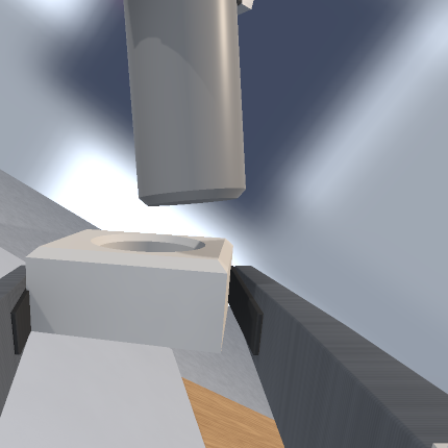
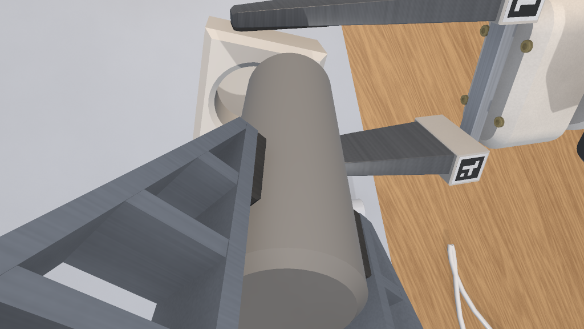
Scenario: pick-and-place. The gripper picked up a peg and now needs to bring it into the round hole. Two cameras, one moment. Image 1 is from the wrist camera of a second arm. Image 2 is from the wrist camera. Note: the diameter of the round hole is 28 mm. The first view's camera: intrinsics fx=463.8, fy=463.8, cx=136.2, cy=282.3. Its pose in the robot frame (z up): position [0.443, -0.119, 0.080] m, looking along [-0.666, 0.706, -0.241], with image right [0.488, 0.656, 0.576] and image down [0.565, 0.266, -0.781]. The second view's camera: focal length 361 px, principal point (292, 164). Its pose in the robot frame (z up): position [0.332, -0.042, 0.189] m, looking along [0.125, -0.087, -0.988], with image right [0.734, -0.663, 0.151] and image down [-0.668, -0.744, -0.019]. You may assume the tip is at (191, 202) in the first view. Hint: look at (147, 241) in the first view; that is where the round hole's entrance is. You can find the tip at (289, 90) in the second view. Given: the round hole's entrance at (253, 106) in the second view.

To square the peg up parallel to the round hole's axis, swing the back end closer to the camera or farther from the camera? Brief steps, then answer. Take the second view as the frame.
If it were straight, the peg would be seen about 22° from end-on
It's seen about 27° from end-on
Its back end leans 27 - 22 = 5° farther from the camera, so its tip points closer to the camera
Answer: closer
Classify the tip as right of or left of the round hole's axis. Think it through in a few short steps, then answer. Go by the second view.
Tip at (289, 90), round hole at (253, 106)
Gap along the axis ≈ 12.1 mm
Pushed straight in, it lands at (285, 77)
Its miss has a component of 36.4 px right
Scale that way ≈ 2.83 px/mm
Offset = 36.4 / 2.83 = 12.9 mm
Answer: right
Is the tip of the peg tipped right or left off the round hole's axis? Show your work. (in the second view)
Tip at (289, 90)
50 mm back along its center line: (288, 201)
If it were straight, that would be at (318, 179)
The difference has a component of 33.2 px left
At about 4.81 px/mm, that's 33.2 / 4.81 = 6.9 mm
Its back end leans asin(6.9 / 50) = 8° that way, so its tip points right
Answer: right
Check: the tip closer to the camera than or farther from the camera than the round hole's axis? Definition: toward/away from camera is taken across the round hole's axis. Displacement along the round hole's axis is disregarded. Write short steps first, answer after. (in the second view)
The second view: tip at (289, 90), round hole at (253, 106)
The first view: tip at (191, 202), round hole at (147, 241)
Let g be the gap along the axis, d the offset away from the second view's camera, and s the offset to the right in the second view
s ≈ 12.9 mm
In the second view it looks -4.3 mm out along the axis: 0.4 g + 0.91 d - 0.11 s = -4.3
In the first view it looks 10.3 mm out along the axis: 0.99 g - 0.03 d - 0.15 s = 10.3
Solving: g = 12.1 mm, d = -8.5 mm
Answer: closer
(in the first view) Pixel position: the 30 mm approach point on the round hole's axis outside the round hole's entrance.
(152, 129)
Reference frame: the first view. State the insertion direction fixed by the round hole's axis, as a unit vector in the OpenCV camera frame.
[-0.03, 0.97, 0.24]
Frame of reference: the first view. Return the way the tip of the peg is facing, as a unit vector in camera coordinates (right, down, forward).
[0.08, 0.99, 0.12]
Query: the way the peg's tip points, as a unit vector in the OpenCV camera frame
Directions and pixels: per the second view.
[0.00, -0.63, 0.78]
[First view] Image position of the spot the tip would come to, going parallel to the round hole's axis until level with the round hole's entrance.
(188, 250)
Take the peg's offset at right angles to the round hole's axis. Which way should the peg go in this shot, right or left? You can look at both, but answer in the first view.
It should go left.
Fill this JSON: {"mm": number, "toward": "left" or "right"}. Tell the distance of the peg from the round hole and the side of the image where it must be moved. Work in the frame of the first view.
{"mm": 11.0, "toward": "left"}
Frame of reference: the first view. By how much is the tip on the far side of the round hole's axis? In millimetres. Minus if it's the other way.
-10.7
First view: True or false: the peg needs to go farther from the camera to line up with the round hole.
True
